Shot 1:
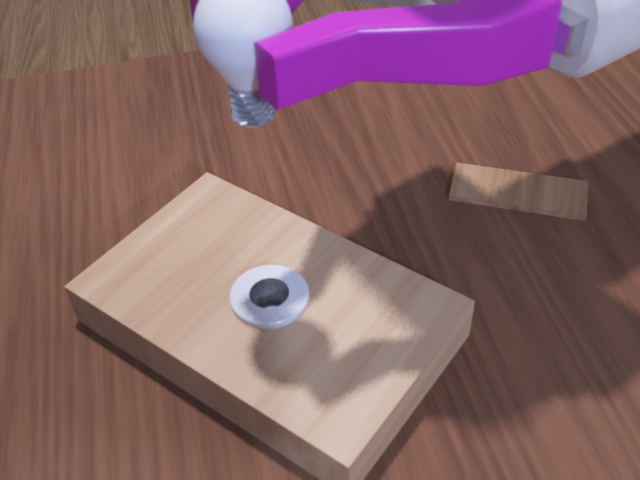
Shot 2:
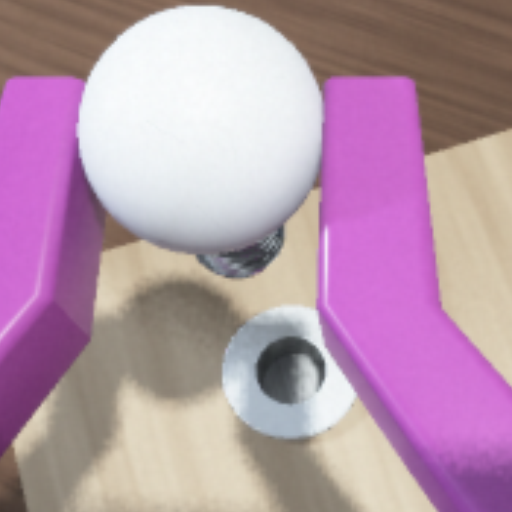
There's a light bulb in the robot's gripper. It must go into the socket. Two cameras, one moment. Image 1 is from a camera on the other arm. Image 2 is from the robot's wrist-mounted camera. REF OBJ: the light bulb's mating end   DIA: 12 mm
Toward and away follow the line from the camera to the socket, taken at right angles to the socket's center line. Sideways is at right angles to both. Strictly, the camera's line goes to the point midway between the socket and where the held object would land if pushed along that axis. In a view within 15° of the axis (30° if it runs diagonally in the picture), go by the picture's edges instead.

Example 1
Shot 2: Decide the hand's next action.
Shift the light bulb 0.07 cm to the right and 0.18 cm further from the camera. Then slide it straight in.
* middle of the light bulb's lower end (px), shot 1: (253, 115)
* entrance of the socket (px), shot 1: (269, 292)
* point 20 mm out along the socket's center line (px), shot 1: (263, 251)
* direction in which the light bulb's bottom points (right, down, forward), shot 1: [0.03, 0.71, 0.71]
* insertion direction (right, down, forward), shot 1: [0.04, 0.71, 0.71]
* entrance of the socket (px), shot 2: (290, 370)
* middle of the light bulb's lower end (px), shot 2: (238, 235)
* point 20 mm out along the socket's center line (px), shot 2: (280, 340)
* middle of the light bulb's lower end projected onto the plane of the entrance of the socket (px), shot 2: (290, 380)
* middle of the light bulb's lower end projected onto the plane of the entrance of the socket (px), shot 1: (274, 290)
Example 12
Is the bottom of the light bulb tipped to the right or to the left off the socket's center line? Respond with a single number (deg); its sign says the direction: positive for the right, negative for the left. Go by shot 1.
0
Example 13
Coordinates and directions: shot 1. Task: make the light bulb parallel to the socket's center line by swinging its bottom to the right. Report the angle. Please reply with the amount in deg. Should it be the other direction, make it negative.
0
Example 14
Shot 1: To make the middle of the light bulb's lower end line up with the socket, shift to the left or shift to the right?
left
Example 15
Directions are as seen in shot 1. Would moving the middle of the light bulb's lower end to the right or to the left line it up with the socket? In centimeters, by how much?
left, 0.18 cm
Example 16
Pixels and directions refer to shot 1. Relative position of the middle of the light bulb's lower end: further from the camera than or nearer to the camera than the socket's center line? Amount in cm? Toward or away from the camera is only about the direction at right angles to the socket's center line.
further, 0.09 cm
